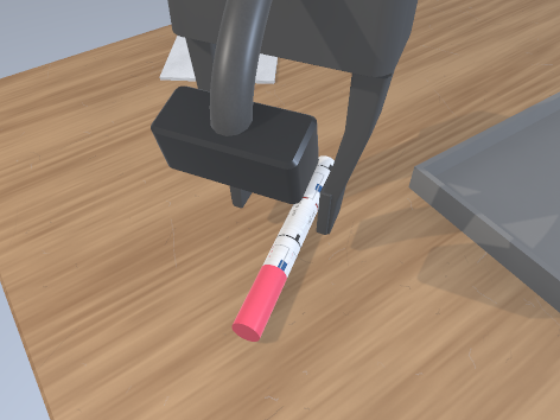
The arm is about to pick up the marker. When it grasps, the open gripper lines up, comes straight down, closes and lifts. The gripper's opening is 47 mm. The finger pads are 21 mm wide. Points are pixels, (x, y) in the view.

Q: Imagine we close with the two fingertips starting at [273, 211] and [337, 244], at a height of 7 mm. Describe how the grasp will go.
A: It's held firmly, and lifts cleanly.
